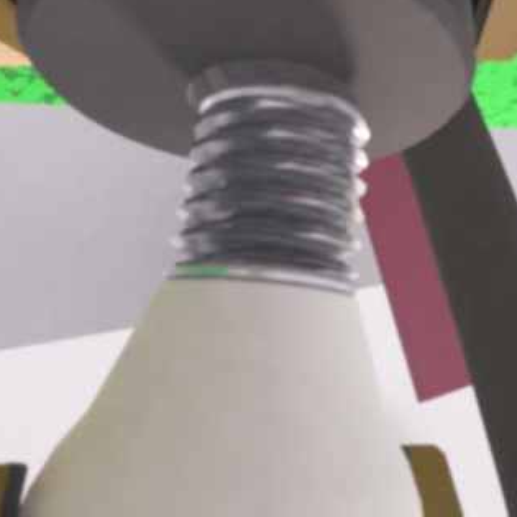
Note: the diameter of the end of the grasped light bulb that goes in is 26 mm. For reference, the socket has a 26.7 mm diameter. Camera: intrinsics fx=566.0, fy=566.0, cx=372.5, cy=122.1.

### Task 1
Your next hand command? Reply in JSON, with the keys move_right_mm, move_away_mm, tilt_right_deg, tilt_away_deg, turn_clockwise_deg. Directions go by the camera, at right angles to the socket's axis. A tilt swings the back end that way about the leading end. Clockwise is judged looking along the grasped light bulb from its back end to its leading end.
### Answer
{"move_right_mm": -1.9, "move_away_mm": 3.5, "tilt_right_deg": 3, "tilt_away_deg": -5, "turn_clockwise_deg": 0}
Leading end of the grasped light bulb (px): (285, 116)
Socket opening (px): (274, 105)
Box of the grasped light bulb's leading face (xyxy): [207, 80, 362, 144]
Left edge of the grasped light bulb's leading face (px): (206, 106)
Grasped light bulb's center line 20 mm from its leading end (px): (267, 249)
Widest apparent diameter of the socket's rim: 171 px
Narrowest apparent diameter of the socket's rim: 80 px
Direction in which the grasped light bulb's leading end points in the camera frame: [0.06, -0.92, 0.39]
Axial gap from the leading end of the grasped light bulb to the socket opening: 4 mm
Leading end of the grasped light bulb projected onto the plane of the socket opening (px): (287, 96)
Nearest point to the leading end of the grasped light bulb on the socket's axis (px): (272, 125)
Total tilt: 5°
